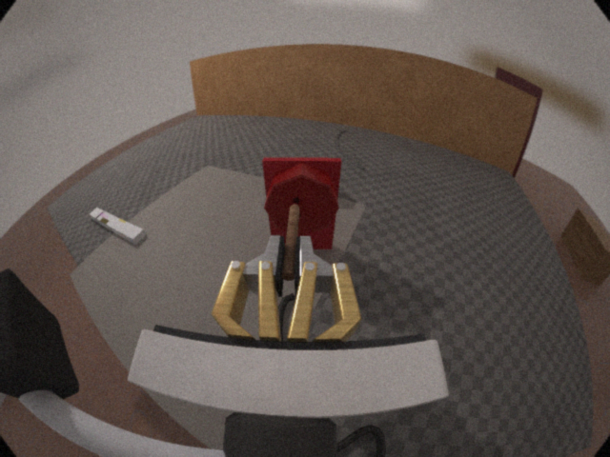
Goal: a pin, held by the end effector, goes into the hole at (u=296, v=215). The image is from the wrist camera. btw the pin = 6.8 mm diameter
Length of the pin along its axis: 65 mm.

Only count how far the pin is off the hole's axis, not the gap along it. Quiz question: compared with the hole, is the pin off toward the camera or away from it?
Toward it
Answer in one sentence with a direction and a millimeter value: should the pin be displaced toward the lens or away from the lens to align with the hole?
It should be displaced 24 mm away from the lens.
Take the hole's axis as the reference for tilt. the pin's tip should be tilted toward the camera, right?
yes
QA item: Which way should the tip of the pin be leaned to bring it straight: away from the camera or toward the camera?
The tip should be leaned 2° toward the camera.
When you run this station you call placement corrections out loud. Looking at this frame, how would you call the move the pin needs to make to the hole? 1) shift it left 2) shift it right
2
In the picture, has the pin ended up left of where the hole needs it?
Yes
